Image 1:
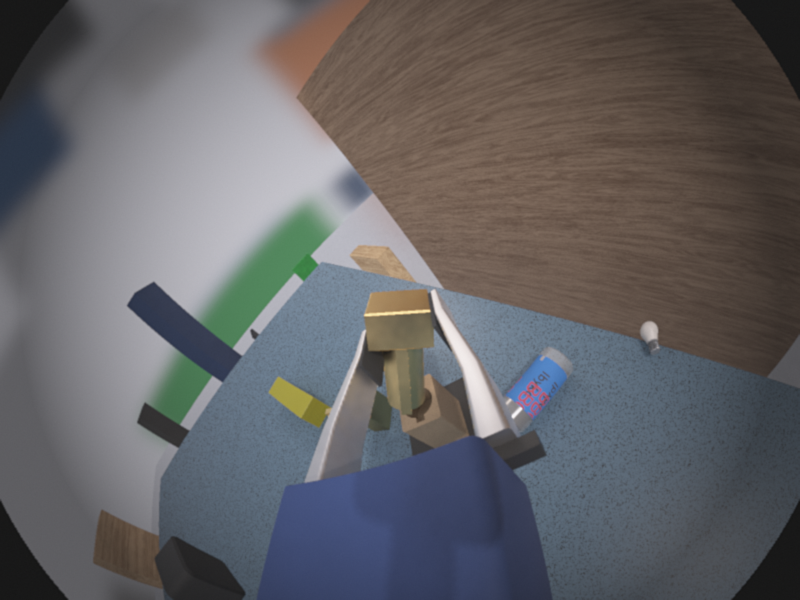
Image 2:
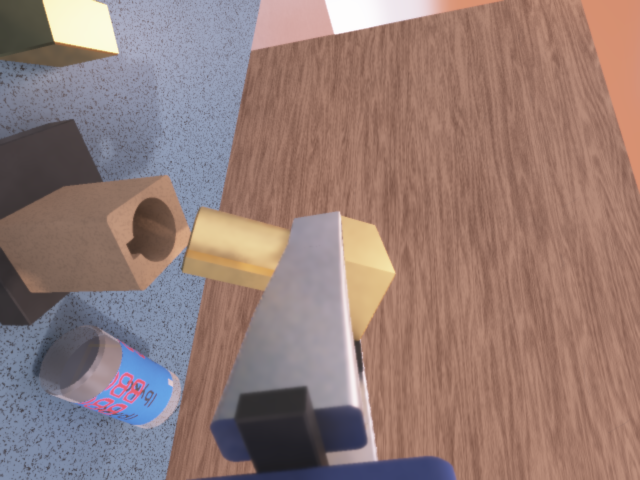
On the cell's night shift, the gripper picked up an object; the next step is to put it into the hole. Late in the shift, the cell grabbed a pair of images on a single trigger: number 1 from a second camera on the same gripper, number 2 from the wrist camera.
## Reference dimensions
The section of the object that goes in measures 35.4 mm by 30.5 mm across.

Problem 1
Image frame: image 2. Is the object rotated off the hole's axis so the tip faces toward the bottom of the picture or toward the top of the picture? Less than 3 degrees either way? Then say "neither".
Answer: up
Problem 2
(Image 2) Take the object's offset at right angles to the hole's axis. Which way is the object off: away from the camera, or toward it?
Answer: toward
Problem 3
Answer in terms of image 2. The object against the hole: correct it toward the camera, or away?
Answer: away
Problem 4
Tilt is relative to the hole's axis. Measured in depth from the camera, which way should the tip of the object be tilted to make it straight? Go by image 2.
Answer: Away from the camera
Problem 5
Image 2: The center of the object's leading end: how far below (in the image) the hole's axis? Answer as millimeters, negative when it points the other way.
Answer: 5
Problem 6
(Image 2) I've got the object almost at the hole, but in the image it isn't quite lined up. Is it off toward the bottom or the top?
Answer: bottom
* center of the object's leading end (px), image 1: (406, 398)
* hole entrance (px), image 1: (417, 402)
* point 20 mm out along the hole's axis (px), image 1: (405, 393)
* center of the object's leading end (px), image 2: (191, 238)
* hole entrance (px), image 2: (155, 229)
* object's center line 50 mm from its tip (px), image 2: (297, 265)
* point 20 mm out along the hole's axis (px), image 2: (192, 227)
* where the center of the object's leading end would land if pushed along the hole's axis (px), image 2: (148, 241)
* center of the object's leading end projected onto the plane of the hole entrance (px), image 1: (420, 408)
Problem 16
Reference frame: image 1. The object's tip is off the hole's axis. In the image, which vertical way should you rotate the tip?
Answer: Up
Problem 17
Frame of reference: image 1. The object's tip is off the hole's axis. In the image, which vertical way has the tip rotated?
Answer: Down
